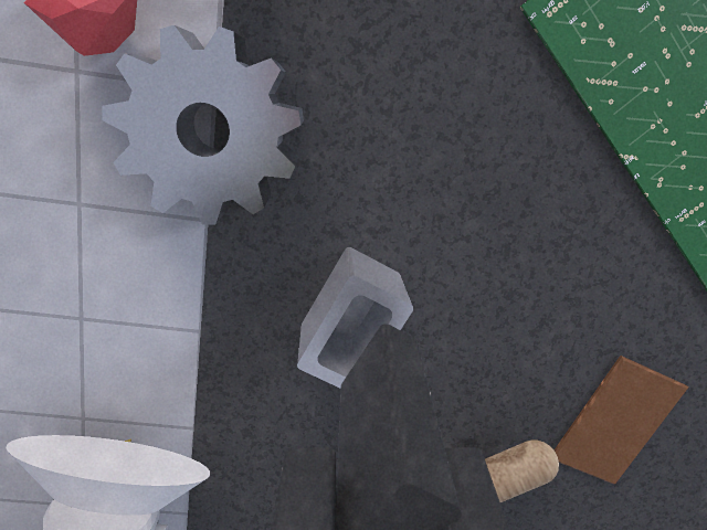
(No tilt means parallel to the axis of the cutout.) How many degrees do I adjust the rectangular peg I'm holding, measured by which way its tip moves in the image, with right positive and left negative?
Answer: -3°
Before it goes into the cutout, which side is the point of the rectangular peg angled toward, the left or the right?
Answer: It's angled toward the right.
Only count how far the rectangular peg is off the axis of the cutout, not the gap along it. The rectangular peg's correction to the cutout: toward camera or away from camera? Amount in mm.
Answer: Toward camera, 3.7 mm.
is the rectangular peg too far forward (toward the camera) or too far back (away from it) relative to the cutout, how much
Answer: too far back, 3.7 mm
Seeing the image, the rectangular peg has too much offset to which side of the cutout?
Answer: The right
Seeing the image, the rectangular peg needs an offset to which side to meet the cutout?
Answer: The left
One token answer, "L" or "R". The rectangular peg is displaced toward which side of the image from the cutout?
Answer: R
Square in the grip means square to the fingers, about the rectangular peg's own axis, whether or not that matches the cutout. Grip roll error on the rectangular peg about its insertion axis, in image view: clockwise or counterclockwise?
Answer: clockwise
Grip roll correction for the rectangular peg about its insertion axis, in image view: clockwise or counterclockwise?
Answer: counterclockwise
